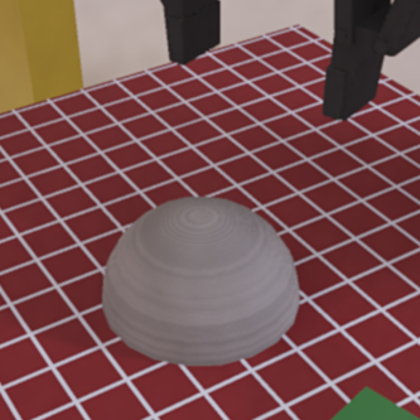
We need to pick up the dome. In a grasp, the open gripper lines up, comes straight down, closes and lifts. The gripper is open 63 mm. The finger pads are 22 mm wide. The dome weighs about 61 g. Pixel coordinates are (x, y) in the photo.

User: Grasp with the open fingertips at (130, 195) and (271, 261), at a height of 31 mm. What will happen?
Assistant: It slips out of the fingers as they lift.
